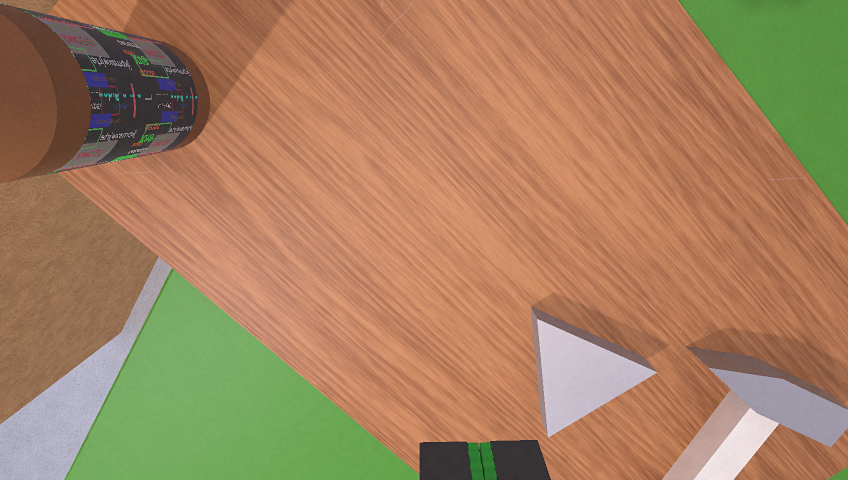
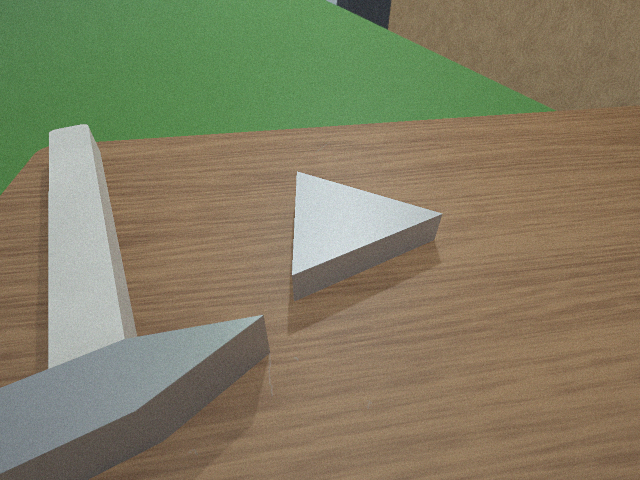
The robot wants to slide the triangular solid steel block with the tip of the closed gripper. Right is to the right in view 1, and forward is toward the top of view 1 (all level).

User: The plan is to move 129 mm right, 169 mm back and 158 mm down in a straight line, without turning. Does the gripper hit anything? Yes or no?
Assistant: No
